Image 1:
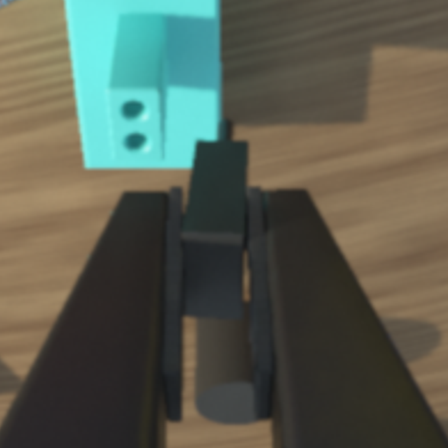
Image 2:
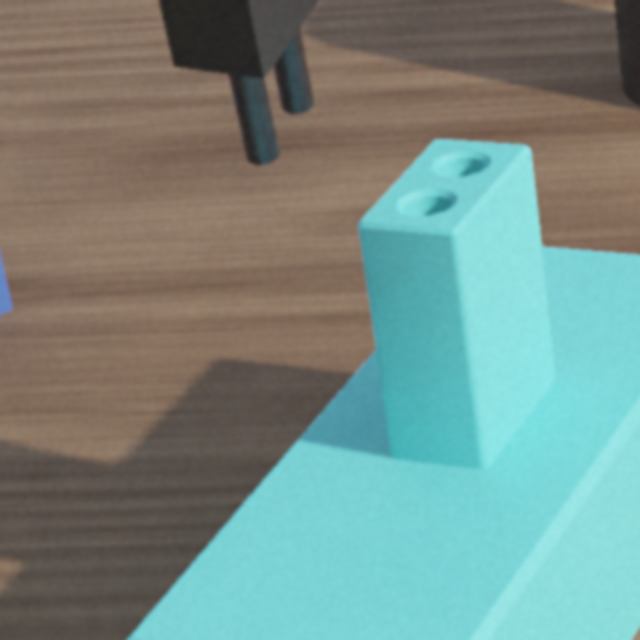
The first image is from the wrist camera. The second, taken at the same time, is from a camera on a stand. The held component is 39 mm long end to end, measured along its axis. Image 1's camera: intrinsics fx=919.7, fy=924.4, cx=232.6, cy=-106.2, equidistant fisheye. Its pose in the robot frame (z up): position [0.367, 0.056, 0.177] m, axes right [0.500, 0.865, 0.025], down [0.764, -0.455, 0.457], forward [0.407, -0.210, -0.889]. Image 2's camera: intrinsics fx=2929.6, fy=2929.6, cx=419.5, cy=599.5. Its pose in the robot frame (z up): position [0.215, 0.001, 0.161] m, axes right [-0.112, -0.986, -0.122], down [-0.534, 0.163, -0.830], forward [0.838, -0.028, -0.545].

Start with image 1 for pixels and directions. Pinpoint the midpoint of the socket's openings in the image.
(135, 127)
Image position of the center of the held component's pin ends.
(225, 144)
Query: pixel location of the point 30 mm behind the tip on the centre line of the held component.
(216, 244)
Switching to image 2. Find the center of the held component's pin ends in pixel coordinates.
(280, 129)
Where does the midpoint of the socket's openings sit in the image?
(444, 182)
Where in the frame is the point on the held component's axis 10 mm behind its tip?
(262, 39)
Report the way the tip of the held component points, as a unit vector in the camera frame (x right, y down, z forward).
[0.13, 0.70, 0.70]
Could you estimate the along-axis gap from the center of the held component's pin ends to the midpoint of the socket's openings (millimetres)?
3.6 mm
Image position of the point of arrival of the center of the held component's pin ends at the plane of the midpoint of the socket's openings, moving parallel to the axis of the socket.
(286, 164)
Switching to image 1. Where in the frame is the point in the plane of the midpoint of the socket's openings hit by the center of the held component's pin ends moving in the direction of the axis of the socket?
(225, 131)
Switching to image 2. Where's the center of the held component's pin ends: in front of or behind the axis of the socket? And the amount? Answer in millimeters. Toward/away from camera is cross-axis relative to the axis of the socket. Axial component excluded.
Behind, 8.9 mm
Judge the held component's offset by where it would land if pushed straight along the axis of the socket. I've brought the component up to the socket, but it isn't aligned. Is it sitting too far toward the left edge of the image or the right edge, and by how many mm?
The left edge, 14.2 mm
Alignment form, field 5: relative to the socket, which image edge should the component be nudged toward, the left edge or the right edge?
Right edge
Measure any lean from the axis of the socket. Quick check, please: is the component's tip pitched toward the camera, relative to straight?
No
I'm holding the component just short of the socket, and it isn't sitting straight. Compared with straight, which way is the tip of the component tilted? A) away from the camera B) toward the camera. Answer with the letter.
A
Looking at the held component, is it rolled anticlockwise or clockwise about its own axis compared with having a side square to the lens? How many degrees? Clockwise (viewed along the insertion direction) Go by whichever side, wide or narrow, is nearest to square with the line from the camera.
Clockwise, 31 deg
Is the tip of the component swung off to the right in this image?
Yes.
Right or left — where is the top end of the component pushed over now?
It is pushed over to the left.
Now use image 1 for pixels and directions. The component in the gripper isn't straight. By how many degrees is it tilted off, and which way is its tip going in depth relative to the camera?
11°, tip away from the camera
